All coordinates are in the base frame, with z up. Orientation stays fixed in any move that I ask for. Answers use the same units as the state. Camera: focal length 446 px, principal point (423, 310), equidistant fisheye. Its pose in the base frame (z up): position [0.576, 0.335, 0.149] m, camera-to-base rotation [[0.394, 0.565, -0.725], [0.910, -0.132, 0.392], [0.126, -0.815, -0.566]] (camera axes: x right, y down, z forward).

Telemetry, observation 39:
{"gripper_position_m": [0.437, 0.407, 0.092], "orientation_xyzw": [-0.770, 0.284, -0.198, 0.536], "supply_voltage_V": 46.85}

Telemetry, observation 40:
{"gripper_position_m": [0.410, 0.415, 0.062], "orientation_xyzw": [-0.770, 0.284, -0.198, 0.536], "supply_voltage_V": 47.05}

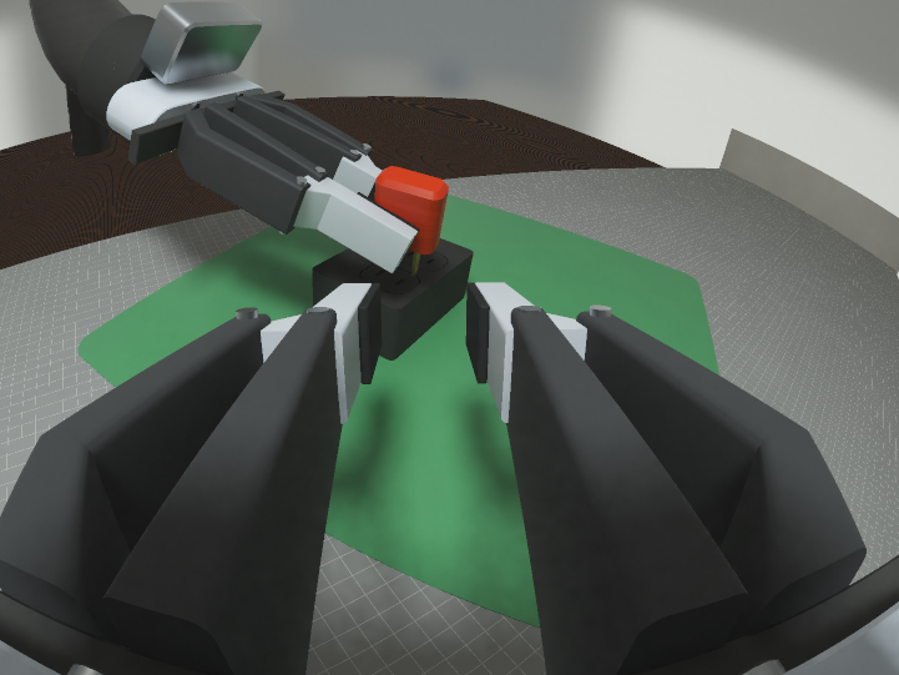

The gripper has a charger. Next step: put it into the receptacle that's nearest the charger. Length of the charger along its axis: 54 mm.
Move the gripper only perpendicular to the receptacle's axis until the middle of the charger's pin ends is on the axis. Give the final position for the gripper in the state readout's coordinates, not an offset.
[0.405, 0.411, 0.062]

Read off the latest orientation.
[-0.770, 0.284, -0.198, 0.536]

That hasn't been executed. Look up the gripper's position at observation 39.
[0.437, 0.407, 0.092]
